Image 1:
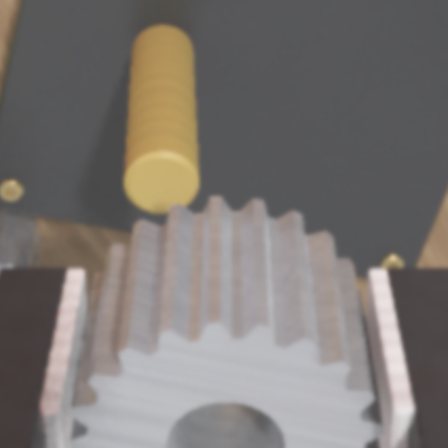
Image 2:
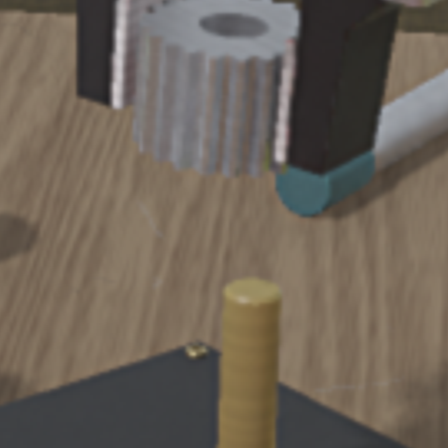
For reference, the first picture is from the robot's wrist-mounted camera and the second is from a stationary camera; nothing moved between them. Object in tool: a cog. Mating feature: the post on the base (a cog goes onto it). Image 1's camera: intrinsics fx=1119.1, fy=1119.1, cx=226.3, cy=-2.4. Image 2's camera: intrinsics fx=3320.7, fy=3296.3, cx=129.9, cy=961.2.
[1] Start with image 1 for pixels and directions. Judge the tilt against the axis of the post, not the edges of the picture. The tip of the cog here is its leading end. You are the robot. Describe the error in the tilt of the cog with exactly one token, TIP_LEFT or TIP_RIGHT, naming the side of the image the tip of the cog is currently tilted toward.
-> TIP_RIGHT
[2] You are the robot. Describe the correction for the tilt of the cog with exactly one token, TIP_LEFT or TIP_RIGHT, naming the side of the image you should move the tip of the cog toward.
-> TIP_LEFT
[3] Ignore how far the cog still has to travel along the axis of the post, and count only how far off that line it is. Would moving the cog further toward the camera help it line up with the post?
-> Yes
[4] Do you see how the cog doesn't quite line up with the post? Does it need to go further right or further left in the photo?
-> It needs to go further left.
